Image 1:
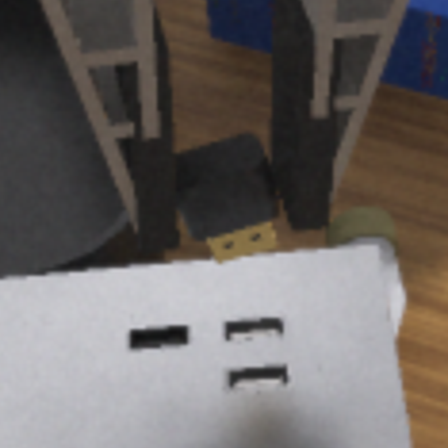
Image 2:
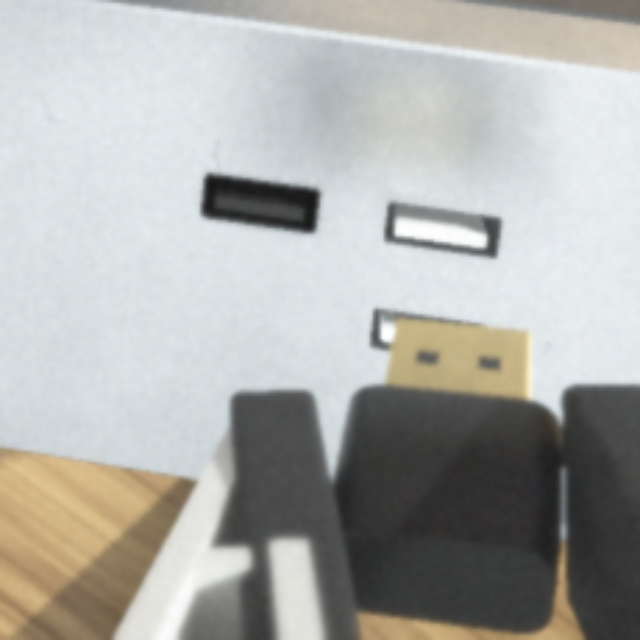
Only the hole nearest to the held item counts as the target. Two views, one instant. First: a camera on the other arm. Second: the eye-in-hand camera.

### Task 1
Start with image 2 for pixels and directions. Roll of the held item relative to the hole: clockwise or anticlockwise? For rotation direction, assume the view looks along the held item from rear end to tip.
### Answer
anticlockwise
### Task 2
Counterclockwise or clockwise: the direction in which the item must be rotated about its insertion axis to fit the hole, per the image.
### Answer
clockwise
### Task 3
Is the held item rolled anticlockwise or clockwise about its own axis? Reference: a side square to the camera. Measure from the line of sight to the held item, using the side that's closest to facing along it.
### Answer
anticlockwise
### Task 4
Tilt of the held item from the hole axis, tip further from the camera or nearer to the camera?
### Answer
nearer
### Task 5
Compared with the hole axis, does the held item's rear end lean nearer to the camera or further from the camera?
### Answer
further
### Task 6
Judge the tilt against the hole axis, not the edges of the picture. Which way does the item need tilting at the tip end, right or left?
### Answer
Left
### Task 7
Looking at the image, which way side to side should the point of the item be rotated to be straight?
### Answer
Left
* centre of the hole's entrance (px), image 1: (253, 328)
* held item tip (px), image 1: (244, 246)
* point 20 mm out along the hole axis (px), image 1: (247, 267)
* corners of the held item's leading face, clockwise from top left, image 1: (212, 245), (272, 227), (278, 247), (217, 265)
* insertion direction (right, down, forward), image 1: [0.03, 0.52, 0.85]
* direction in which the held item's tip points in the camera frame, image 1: [0.13, 0.35, 0.93]
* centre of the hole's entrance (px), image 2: (442, 230)
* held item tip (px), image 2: (462, 344)
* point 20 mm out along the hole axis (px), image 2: (457, 312)
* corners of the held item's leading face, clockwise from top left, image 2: (395, 316), (531, 328), (531, 372), (396, 359)
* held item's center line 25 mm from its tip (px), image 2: (442, 538)
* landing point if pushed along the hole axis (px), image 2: (442, 230)
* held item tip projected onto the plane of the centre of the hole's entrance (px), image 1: (253, 328)
